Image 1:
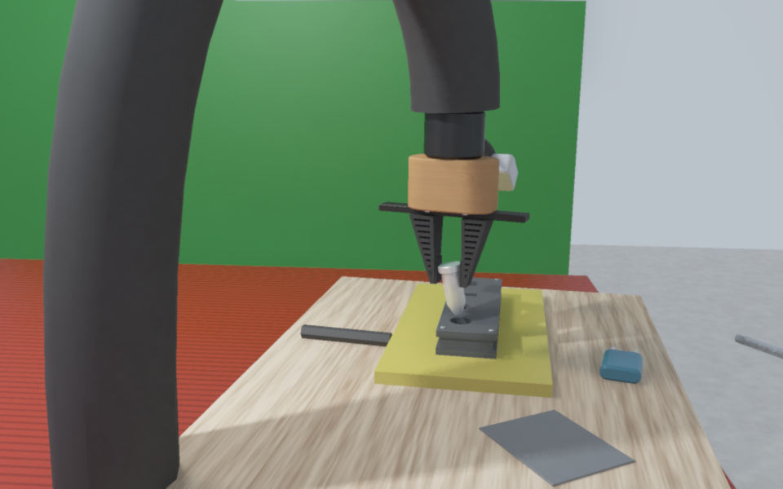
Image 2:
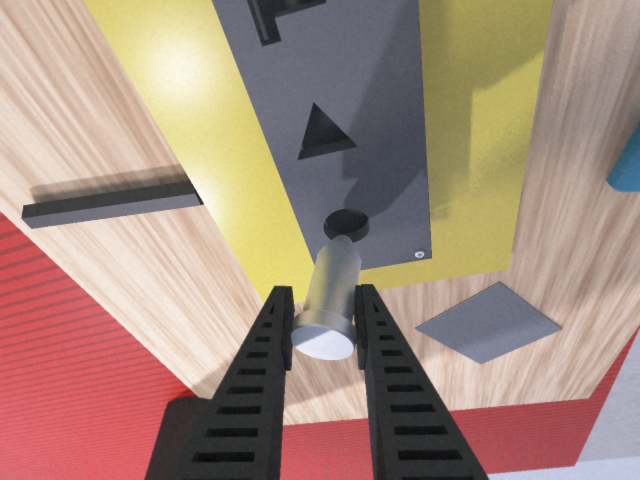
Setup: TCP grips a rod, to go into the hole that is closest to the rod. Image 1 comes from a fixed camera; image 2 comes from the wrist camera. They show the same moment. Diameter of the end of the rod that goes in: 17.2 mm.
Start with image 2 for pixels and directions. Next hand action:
Tilt the rod's back end 11.4° to the right, pivoting on its tip. Move the rod 2.1 mm to the right and 1.5 mm toward the viewer. Then slide it straight in.
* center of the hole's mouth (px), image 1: (460, 320)
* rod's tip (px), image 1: (458, 313)
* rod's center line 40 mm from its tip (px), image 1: (450, 271)
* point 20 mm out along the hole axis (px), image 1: (461, 299)
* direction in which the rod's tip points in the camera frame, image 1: [0.18, 0.97, 0.17]
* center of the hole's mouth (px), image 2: (346, 226)
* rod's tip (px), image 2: (343, 241)
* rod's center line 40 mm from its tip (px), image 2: (325, 326)
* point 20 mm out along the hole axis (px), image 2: (350, 262)
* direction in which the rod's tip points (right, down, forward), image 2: [0.19, -0.70, 0.69]
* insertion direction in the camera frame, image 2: [0.00, -0.69, 0.72]
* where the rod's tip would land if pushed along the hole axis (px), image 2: (342, 230)
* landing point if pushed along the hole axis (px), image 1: (458, 320)
